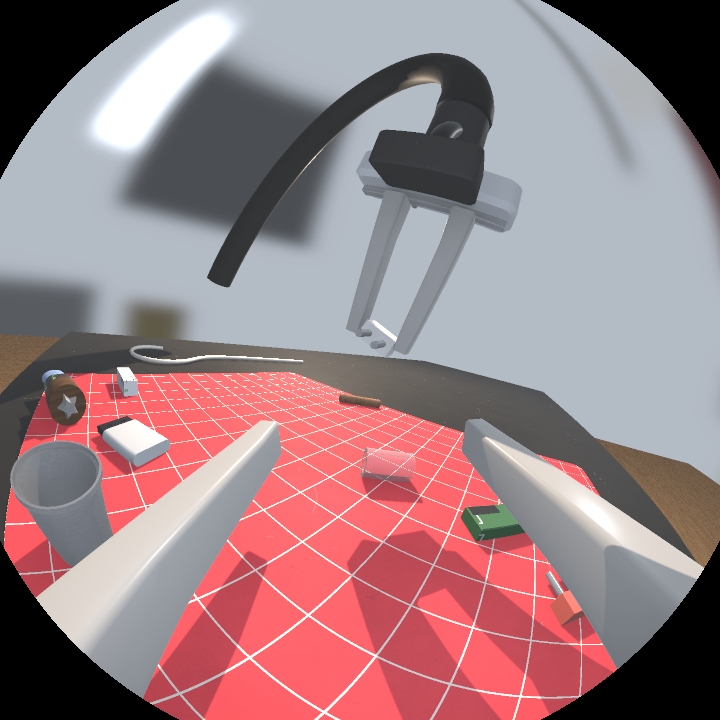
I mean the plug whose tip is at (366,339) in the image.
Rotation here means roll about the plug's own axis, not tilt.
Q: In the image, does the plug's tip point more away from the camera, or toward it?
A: Toward

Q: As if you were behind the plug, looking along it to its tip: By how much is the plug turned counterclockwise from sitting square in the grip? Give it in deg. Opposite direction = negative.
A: 15

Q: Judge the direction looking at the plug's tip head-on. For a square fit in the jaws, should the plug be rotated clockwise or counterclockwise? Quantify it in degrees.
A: Counterclockwise, 15°
